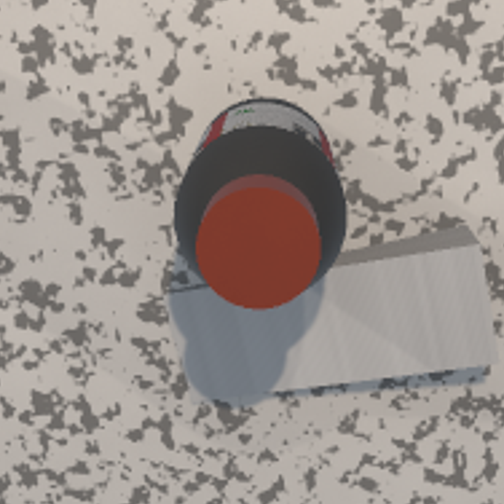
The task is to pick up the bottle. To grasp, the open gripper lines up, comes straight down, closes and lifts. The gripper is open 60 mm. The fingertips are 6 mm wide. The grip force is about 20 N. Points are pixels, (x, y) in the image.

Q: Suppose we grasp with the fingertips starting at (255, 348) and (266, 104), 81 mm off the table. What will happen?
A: It's held firmly, and lifts cleanly.
